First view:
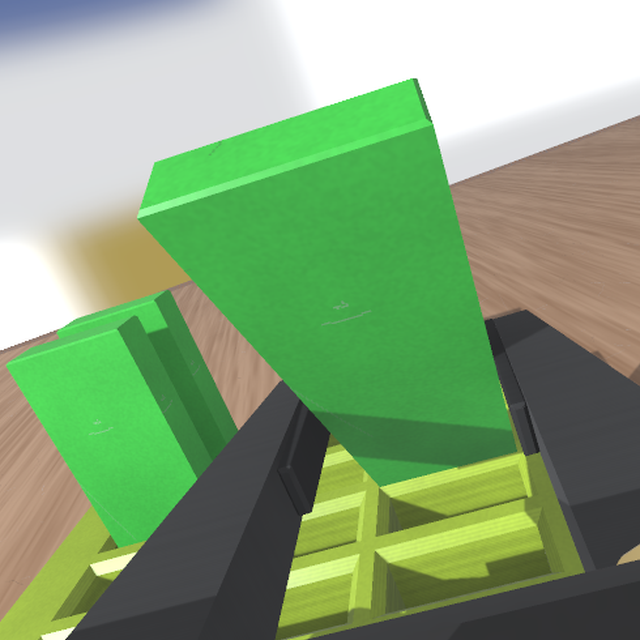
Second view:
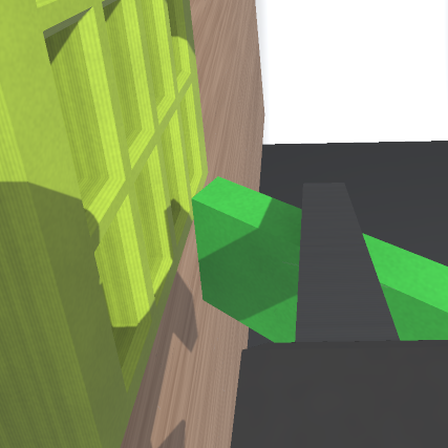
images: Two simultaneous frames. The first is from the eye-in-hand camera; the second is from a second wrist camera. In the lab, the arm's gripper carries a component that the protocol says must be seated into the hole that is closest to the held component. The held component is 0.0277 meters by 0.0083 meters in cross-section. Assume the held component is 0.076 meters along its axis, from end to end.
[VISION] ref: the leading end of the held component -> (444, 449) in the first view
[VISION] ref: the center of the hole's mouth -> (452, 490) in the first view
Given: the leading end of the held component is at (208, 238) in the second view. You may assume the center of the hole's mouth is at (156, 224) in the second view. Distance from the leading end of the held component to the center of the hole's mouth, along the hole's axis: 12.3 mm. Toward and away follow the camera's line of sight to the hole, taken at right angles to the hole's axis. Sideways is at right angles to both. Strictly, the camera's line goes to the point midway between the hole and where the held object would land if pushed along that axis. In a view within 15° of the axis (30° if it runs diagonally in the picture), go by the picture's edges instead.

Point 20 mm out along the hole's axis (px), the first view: (424, 412)
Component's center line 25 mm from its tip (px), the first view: (413, 392)
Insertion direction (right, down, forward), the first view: [0.30, 0.91, 0.29]
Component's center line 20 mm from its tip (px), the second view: (285, 275)
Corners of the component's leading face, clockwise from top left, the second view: (191, 198), (215, 178), (223, 272), (202, 295)
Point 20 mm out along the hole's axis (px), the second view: (244, 223)
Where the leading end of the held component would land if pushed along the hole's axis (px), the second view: (153, 239)
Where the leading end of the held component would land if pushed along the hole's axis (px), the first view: (461, 497)
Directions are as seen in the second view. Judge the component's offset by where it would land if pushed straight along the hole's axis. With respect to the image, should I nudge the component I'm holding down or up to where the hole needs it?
up
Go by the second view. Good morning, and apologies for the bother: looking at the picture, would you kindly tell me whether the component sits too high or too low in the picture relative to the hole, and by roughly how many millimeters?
Too low, by 3.0 mm
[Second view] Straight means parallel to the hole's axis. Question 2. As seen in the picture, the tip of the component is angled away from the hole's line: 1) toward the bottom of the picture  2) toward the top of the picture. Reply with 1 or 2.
2
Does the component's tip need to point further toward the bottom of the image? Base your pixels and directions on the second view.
Yes
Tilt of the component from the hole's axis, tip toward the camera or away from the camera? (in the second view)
Away
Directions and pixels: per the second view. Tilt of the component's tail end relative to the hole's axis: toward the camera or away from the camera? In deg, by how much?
Toward, 23 degrees
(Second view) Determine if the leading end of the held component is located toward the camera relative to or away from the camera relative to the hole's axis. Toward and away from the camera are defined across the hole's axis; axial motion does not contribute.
Toward
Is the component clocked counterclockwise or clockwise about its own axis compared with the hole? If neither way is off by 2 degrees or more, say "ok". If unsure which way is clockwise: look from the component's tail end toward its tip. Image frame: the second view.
ok
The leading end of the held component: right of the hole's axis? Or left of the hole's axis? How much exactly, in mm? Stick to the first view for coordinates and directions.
Right, 1.1 mm
